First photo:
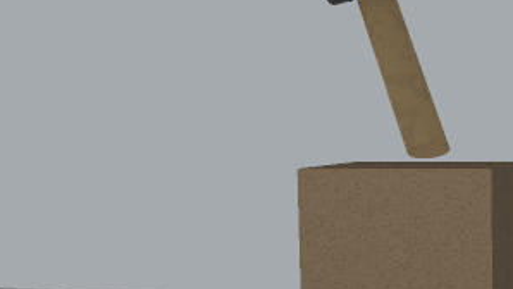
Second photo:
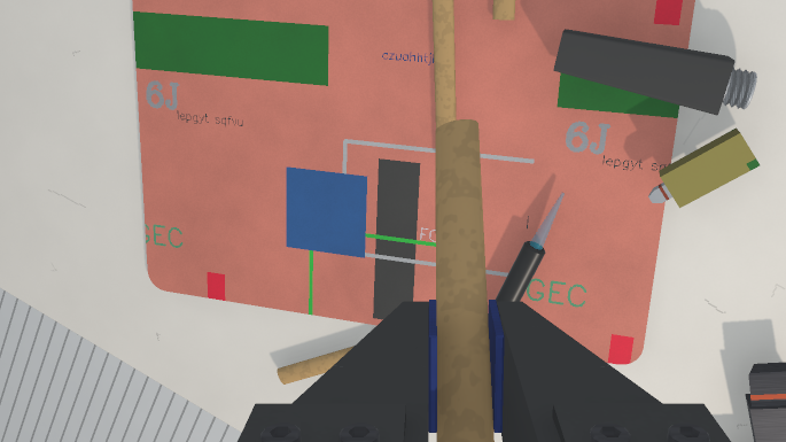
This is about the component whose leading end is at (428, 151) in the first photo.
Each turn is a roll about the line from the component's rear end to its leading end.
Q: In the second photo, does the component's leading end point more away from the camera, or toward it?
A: Away
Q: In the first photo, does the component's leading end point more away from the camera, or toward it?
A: Toward
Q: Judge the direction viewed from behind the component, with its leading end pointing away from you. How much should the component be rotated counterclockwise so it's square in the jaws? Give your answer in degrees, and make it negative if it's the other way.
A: -21
